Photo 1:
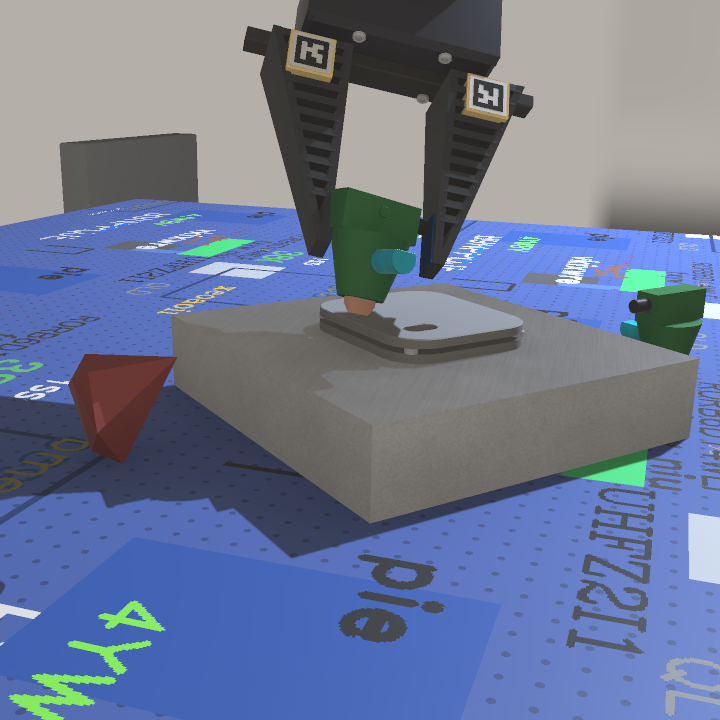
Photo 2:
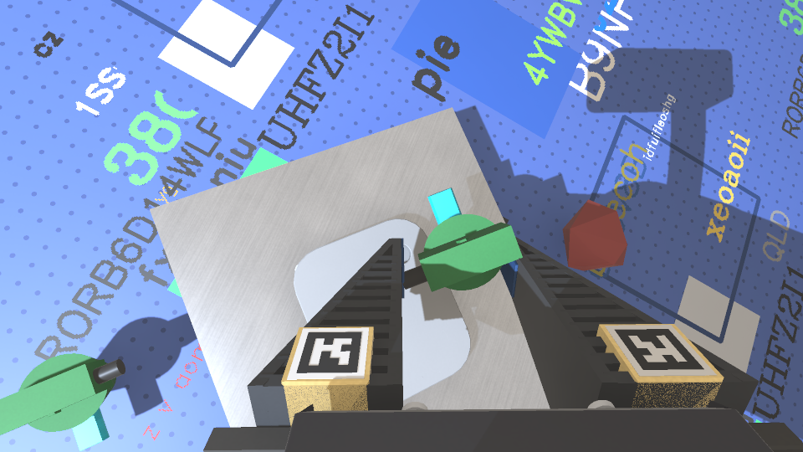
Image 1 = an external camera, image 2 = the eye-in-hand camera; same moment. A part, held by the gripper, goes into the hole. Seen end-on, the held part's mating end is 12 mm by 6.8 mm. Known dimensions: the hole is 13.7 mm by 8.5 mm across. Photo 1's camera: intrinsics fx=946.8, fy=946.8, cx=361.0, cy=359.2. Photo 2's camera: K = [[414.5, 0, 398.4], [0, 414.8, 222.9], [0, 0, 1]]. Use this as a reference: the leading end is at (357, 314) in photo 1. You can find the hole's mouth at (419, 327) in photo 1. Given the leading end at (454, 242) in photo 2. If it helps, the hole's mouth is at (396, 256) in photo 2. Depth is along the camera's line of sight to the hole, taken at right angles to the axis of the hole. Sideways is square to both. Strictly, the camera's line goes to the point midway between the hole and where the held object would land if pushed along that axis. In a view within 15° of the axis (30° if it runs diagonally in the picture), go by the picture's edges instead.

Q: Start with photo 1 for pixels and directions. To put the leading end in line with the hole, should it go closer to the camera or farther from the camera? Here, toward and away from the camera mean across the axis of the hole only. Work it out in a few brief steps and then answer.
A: Photo 1: leading end at (357, 314), hole at (419, 327)
Photo 2: leading end at (454, 242), hole at (396, 256)
Let g be the gap along the axis, d the offset away from photo 1's camera, and s the offset to the right in photo 1
s ≈ -22.6 mm
In photo 1 it looks 3.9 mm out along the axis: 0.97 g + 0.25 d + 0.01 s = 3.9
In photo 2 it looks 7.3 mm across the axis (down is positive): 0.75 d - 0.66 s = 7.3
Solving: g = 6.9 mm, d = -10.2 mm
=> Farther
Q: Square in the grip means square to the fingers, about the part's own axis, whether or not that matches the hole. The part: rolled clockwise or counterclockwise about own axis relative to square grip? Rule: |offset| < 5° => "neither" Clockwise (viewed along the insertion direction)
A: Counterclockwise
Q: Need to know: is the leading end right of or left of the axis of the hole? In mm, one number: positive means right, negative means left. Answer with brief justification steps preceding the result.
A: Leading end at (357, 314), hole at (419, 327)
Gap along the axis ≈ 6.8 mm
Pushed straight in, it lands at (357, 332)
Its miss has a component of 62.5 px left
Scale that way ≈ 2.76 px/mm
Offset = 62.5 / 2.76 = 22.6 mm
=> -22.6
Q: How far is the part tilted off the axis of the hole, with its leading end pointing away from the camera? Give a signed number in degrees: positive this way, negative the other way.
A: -17
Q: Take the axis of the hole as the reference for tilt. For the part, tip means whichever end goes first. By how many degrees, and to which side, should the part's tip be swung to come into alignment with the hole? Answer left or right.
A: 8 degrees, right
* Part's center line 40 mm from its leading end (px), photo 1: (376, 203)
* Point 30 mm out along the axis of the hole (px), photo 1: (423, 246)
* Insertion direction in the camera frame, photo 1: [-0.02, 0.96, 0.28]
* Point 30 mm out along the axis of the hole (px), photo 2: (411, 247)
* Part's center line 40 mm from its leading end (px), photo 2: (470, 258)
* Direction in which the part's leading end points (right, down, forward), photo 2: [0.00, -0.08, 1.00]
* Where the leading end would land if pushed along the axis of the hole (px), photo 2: (449, 244)
